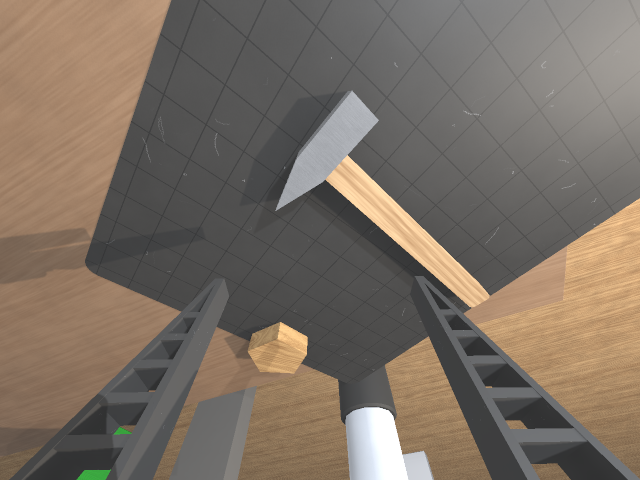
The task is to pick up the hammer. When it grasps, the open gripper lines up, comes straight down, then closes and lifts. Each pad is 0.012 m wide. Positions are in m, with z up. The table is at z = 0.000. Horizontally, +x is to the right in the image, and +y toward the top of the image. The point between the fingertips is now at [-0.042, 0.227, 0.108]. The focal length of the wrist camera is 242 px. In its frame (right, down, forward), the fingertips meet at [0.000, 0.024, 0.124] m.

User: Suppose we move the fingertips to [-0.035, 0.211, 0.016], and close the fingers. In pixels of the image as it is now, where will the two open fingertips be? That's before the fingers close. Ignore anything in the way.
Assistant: [272, 228] and [381, 227]

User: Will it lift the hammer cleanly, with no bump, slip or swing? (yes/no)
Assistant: no

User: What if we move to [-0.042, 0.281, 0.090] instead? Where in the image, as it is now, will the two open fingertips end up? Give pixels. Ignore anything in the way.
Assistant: [216, 173] and [422, 171]

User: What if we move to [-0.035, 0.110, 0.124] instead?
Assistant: [263, 427] and [397, 425]

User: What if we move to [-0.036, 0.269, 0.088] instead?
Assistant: [236, 194] and [427, 192]

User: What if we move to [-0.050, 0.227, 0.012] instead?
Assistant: [253, 210] and [364, 209]

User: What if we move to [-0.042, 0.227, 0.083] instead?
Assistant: [240, 258] and [398, 257]

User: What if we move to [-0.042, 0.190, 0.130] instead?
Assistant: [227, 371] and [412, 369]

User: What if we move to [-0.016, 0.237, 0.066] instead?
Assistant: [285, 230] and [433, 229]

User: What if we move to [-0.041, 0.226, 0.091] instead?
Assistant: [238, 267] and [403, 266]
